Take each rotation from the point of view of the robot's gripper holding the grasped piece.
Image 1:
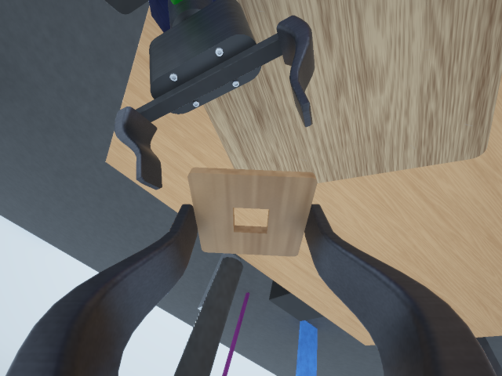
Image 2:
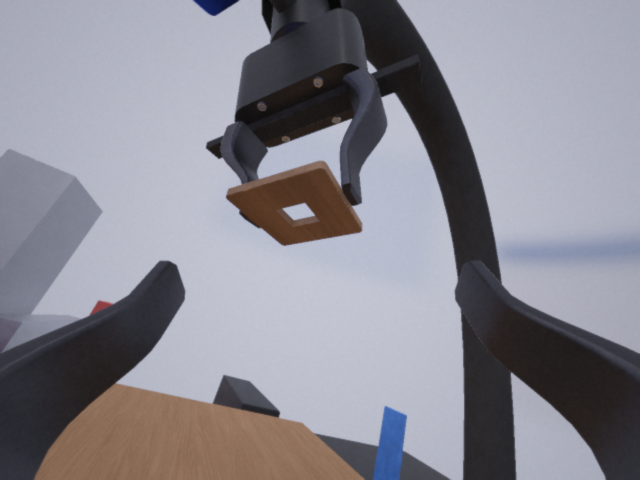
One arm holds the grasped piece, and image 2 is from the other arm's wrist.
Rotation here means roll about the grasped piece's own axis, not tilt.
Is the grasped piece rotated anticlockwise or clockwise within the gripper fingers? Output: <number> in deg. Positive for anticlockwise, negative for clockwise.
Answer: -1
